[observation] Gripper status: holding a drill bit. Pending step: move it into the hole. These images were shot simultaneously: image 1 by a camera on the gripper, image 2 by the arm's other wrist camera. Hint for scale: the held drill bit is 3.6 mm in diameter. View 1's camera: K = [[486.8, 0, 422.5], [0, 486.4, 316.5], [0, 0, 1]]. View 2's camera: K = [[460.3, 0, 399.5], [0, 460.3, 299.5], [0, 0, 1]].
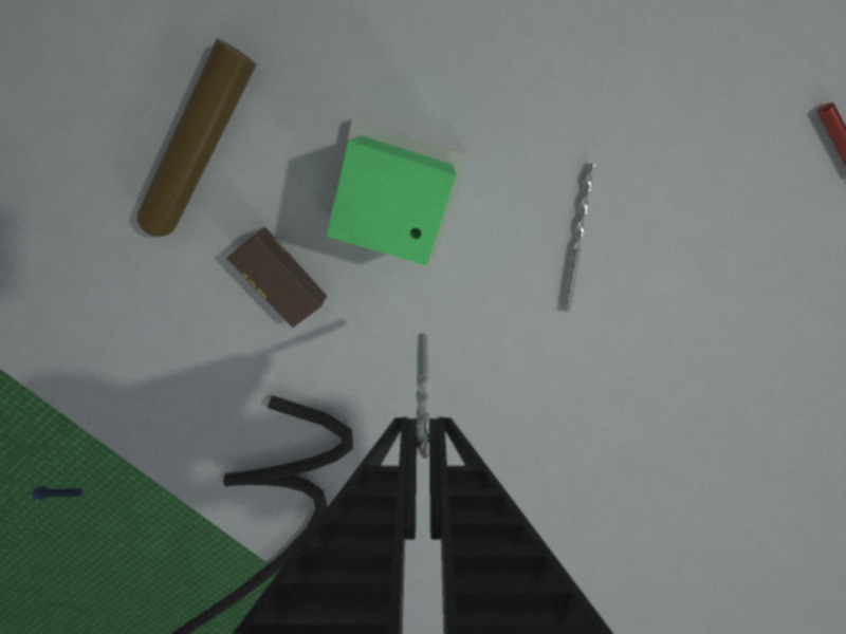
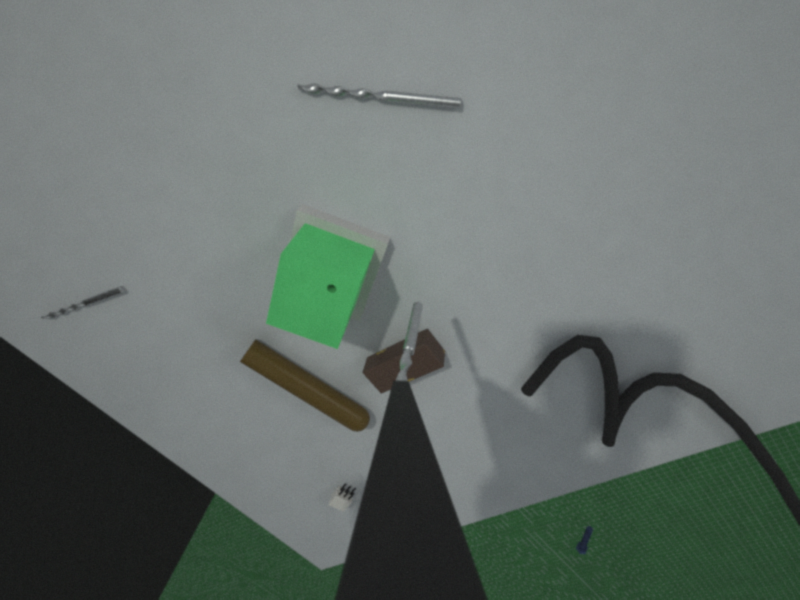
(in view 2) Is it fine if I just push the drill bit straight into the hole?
Not yet. Move the drill bit 32.0 mm to the left and 11.9 mm away from the viewer. Then guide it straight in.
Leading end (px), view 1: (422, 337)
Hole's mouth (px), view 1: (415, 233)
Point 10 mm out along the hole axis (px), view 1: (414, 241)
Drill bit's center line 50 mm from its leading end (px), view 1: (422, 425)
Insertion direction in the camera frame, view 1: [0.02, -0.40, 0.91]
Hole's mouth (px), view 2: (331, 288)
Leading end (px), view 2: (417, 305)
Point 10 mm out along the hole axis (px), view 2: (324, 302)
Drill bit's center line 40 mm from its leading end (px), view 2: (402, 379)
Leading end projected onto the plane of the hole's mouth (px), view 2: (420, 292)
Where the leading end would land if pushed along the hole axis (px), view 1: (422, 326)
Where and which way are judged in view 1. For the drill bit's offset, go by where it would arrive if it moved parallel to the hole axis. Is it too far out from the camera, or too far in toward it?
Too far out from the camera, 33.7 mm.
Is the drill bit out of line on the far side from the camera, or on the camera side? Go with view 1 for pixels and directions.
On the far side from the camera, 33.7 mm.
